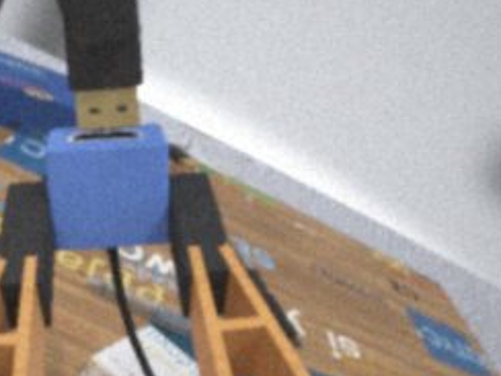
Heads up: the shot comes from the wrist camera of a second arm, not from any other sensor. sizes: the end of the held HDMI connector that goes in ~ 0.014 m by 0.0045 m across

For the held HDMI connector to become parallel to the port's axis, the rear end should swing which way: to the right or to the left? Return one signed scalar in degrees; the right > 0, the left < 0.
2
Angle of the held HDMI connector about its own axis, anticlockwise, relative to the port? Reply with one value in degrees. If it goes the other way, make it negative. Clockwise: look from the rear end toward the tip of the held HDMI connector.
-1
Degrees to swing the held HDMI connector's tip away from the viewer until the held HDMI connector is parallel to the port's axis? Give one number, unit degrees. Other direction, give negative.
11
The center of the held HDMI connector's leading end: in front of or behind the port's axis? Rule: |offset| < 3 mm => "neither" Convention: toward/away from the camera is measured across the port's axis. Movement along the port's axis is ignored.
neither
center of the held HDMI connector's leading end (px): (109, 128)
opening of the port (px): (105, 135)
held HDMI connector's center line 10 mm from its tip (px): (106, 84)
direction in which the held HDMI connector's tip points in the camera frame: [0.07, 0.98, 0.17]
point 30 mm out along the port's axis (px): (99, 1)
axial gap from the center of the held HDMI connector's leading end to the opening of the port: 1.3 mm
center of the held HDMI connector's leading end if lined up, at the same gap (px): (105, 129)
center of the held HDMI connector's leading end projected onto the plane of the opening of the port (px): (109, 133)
